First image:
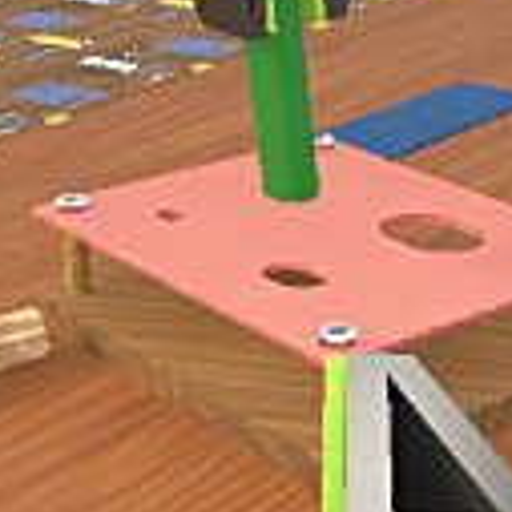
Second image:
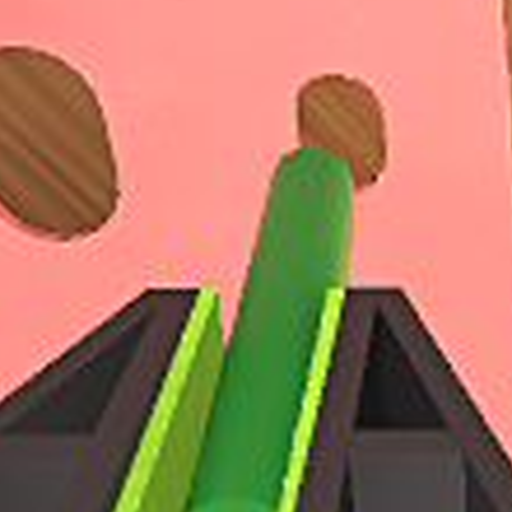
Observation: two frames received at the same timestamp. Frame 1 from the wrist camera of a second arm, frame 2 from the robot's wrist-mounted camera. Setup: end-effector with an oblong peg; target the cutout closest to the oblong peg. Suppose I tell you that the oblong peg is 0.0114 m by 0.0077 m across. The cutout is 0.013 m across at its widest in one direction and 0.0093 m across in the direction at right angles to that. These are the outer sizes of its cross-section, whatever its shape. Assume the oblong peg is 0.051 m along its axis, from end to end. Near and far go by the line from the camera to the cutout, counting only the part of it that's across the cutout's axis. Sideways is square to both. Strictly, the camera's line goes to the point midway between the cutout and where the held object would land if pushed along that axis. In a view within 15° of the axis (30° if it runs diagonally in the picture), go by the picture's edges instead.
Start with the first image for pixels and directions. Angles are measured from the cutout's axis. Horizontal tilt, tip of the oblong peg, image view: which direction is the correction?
Left
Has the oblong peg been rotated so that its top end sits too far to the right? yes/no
no
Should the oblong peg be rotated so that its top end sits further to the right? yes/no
yes
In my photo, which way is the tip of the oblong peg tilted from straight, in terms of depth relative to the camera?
Away from the camera
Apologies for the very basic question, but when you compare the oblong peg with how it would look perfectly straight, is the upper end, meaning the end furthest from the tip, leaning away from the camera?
No
